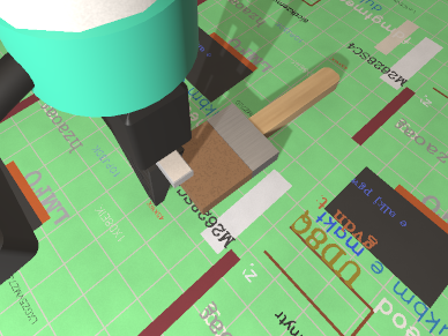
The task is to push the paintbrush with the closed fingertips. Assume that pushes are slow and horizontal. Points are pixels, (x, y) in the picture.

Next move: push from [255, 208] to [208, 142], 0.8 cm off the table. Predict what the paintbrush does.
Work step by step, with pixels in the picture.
In the picture, it goes mostly up.
The center of mass is at [246, 135].
The push's line passes left of the center of mass.
Pushing up, left of the center of mass, turns it clockwise.
Answer: It slides, and turns clockwise by about 25° (seen from above).
